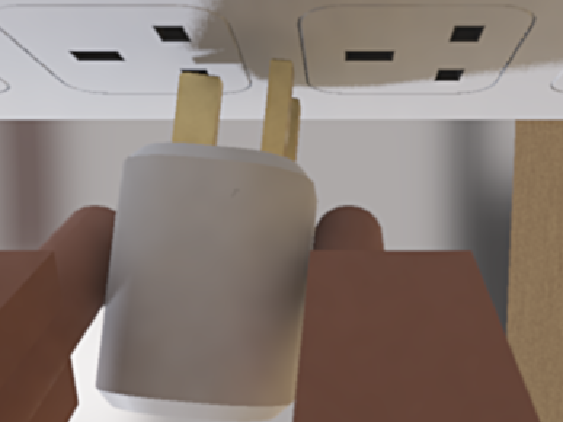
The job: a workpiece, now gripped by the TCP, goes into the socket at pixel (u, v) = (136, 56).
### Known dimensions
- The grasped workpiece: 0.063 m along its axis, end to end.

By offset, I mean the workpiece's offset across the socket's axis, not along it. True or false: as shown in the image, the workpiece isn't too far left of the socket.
True
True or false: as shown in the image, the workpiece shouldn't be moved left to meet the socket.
False
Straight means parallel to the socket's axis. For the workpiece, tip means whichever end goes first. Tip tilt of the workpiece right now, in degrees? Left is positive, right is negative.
-5°
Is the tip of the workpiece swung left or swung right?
It's swung right.
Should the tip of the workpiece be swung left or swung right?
It should be swung left.
